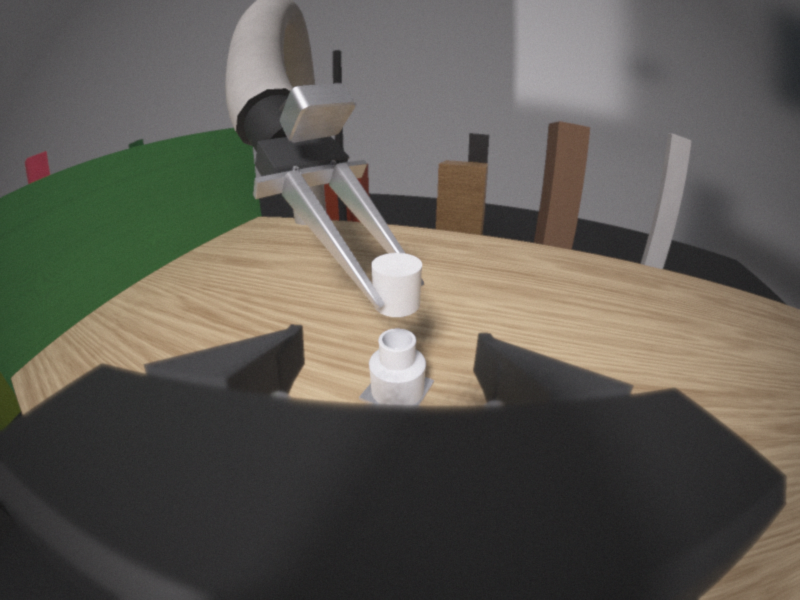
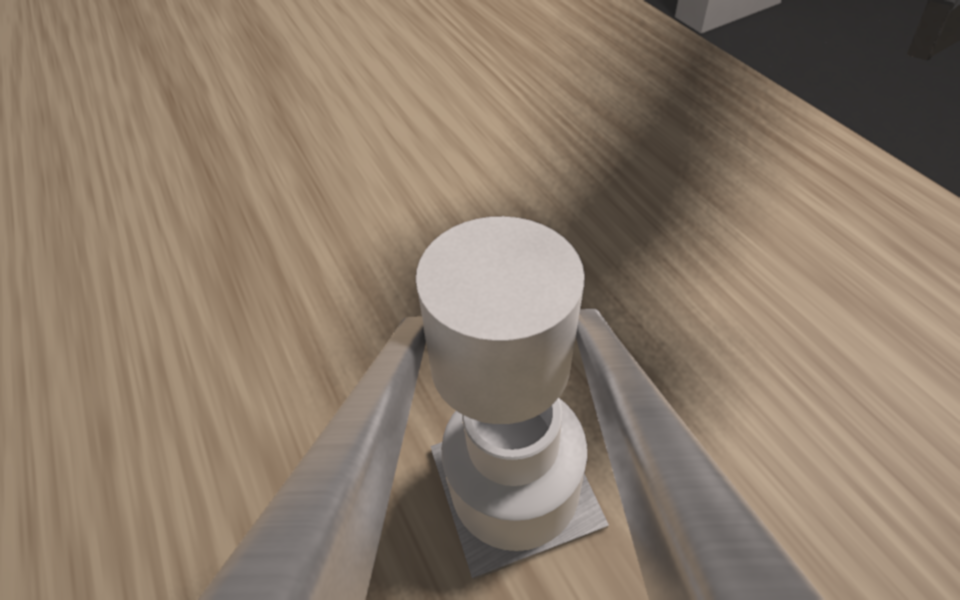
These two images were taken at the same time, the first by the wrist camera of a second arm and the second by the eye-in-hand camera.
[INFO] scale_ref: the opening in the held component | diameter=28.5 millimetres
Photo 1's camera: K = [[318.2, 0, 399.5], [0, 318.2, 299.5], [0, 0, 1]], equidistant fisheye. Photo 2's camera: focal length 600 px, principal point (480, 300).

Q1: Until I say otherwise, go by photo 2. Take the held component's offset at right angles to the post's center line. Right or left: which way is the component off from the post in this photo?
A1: It's off to the left.

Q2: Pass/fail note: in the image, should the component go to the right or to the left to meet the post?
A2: To the right

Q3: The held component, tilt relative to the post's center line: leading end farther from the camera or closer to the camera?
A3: closer

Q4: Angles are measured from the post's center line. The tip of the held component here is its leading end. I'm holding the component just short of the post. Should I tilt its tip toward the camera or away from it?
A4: Away from the camera.

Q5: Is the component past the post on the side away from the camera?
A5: No

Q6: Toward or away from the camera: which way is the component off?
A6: Toward the camera

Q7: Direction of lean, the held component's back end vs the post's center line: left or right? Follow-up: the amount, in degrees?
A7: right, 2°

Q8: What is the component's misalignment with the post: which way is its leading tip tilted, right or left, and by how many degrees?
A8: Left, 2 degrees
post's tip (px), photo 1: (397, 339)
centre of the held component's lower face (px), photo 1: (397, 303)
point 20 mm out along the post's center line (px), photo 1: (397, 315)
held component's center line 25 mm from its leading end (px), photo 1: (396, 270)
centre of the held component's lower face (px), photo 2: (500, 362)
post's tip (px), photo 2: (511, 410)
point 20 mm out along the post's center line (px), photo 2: (509, 371)
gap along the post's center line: 28.1 mm
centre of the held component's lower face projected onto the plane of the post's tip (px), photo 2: (503, 419)
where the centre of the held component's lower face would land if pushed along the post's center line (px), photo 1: (397, 336)
